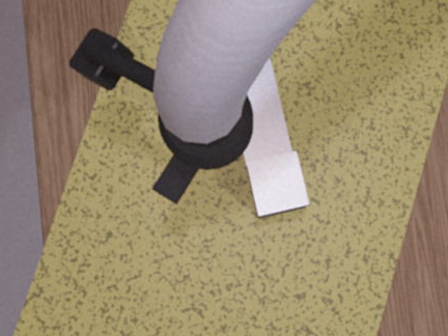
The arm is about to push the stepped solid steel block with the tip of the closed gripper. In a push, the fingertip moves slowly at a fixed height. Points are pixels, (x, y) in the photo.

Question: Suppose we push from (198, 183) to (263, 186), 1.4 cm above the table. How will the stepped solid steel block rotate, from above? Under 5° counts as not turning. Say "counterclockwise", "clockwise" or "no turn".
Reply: counterclockwise
